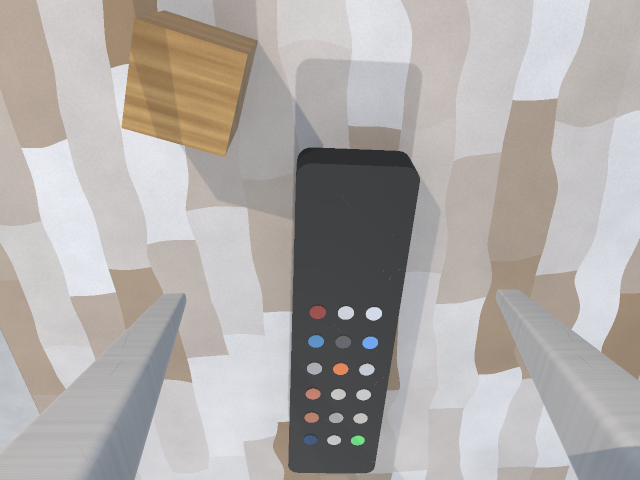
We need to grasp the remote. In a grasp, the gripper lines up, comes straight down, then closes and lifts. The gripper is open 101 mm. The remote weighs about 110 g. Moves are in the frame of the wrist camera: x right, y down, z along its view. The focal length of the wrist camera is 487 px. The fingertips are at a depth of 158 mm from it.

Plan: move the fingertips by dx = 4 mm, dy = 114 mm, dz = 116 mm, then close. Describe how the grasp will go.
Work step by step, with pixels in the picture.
Open fingertips: [249, 475] and [428, 471]
Their height above the table: 8 mm
Way in: clear.
Between the pads: nothing. They close 11 mm to the side of it.
Answer: The fingers miss it, and close on air.

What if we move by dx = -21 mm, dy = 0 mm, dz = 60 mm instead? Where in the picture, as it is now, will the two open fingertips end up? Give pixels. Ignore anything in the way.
[176, 281] and [402, 279]

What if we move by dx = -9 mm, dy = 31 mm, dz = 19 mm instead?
[174, 377] and [452, 373]

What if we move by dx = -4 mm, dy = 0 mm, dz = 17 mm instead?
[187, 291] and [466, 288]
